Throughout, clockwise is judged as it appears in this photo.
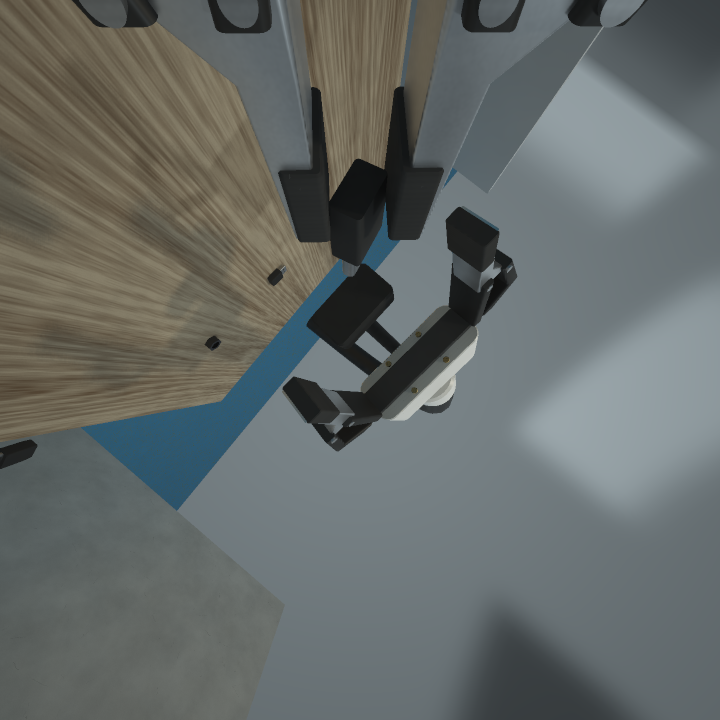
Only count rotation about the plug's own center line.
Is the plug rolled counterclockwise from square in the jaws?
No
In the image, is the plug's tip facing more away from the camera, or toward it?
Away
